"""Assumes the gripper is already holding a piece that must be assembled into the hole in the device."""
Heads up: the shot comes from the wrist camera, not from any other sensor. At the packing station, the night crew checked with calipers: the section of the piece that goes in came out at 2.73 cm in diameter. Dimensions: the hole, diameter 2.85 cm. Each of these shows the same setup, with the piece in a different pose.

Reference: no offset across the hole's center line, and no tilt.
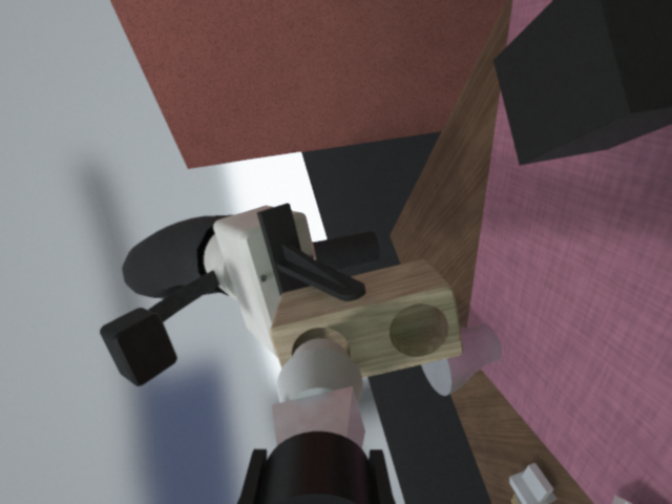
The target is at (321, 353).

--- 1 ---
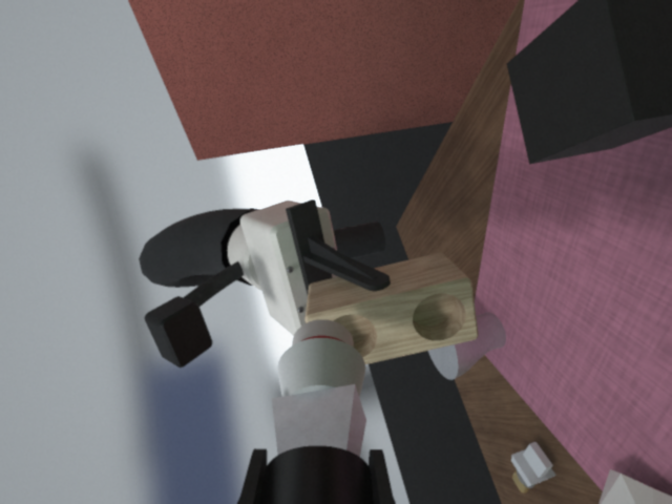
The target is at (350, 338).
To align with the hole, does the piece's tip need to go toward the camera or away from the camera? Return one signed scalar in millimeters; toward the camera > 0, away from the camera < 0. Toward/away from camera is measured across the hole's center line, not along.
-16
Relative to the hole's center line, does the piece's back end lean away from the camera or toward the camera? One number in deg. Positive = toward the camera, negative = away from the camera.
-12
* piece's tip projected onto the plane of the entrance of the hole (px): (323, 312)
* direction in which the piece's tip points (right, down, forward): [-0.01, -0.50, 0.86]

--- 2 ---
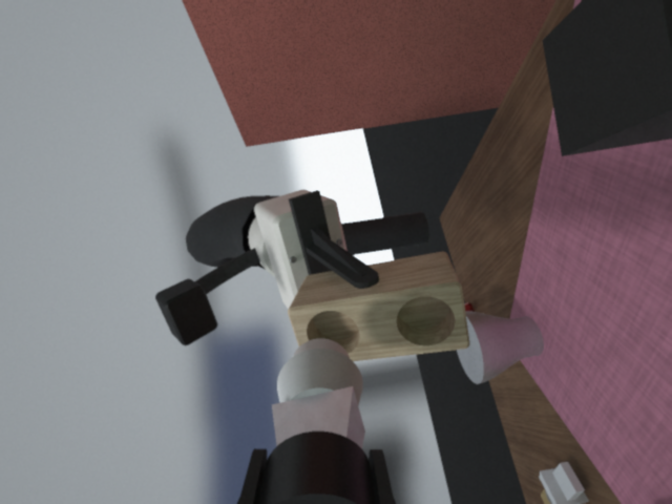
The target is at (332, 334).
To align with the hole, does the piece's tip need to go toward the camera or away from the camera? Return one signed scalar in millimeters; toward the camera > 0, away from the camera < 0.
-1
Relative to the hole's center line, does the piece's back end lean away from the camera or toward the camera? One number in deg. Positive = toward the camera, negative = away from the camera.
6
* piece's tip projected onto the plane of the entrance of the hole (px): (329, 332)
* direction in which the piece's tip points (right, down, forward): [-0.03, -0.28, 0.96]

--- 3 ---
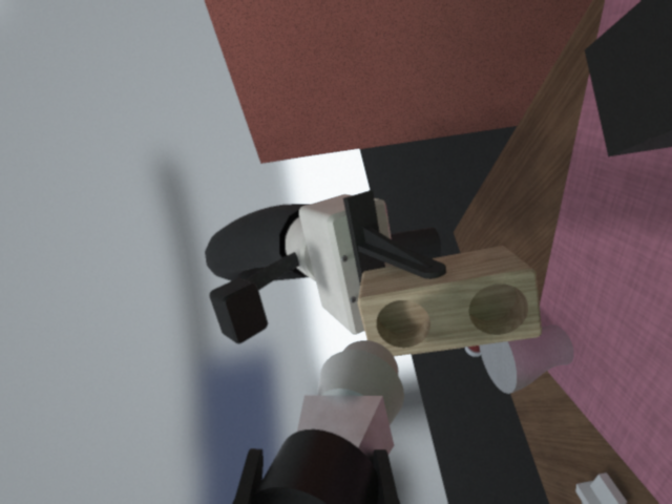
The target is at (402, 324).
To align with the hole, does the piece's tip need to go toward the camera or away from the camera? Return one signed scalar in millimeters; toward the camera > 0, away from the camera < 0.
3
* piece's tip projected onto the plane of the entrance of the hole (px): (371, 329)
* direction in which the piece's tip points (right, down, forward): [0.31, -0.28, 0.91]

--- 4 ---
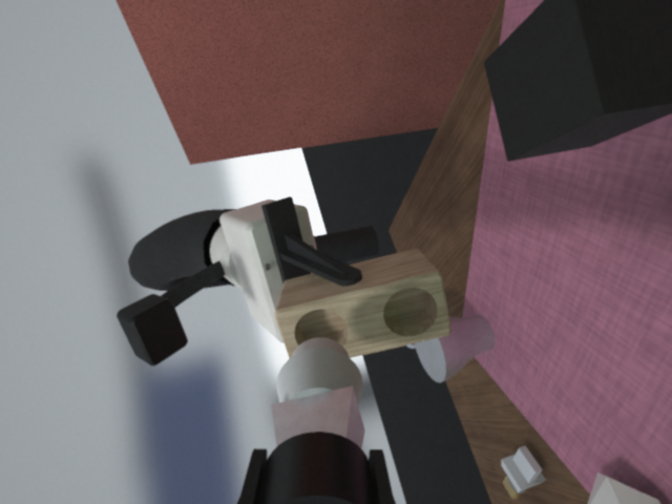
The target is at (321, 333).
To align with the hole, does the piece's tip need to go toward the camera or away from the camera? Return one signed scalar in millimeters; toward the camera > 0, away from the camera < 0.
0
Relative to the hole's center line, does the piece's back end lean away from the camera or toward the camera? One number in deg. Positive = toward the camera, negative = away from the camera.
0
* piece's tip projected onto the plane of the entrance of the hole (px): (321, 333)
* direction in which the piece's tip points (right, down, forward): [-0.03, -0.30, 0.95]

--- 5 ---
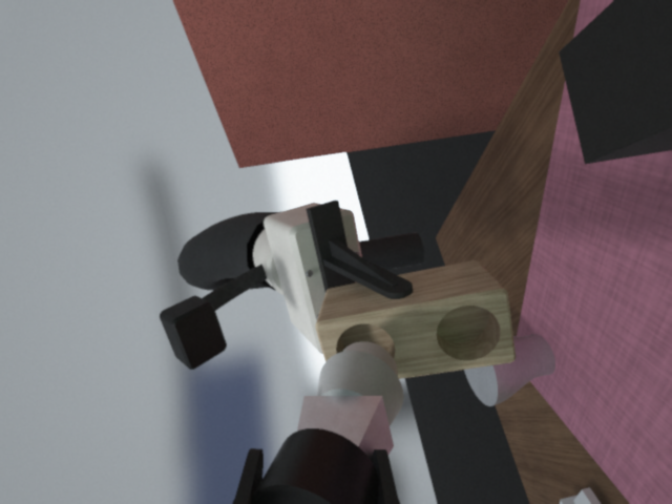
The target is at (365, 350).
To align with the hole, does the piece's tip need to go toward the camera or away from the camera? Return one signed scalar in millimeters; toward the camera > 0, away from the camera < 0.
2
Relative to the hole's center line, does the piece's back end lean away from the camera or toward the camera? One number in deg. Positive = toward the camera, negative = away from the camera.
0
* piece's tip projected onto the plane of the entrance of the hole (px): (368, 354)
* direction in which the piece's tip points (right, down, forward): [0.31, -0.26, 0.91]

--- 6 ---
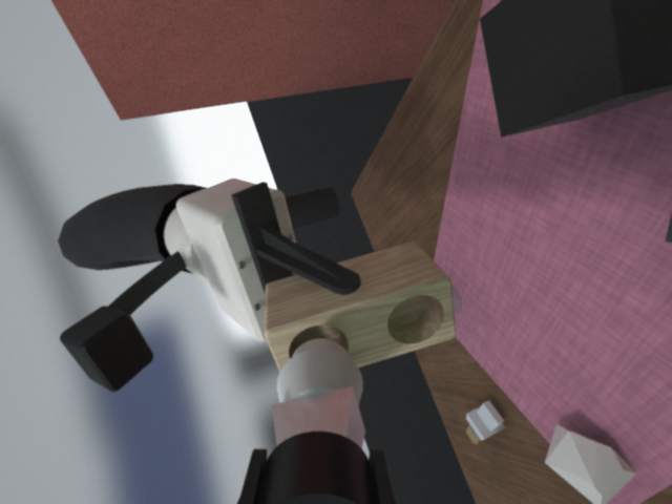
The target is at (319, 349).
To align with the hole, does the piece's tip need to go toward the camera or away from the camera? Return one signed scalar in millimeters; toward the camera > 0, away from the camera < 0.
4
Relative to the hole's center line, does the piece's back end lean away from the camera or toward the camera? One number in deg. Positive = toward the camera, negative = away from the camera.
10
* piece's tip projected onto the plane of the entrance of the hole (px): (319, 355)
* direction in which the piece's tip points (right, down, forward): [-0.03, -0.28, 0.96]

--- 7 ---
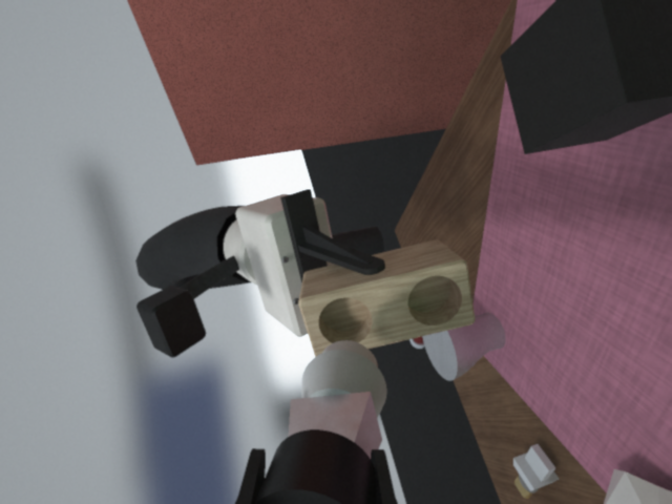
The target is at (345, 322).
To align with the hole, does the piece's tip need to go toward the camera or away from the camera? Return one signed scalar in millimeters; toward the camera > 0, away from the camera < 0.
8
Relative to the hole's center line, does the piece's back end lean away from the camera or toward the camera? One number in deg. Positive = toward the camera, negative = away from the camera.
2
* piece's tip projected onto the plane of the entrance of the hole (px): (345, 335)
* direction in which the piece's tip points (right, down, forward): [0.17, -0.27, 0.95]
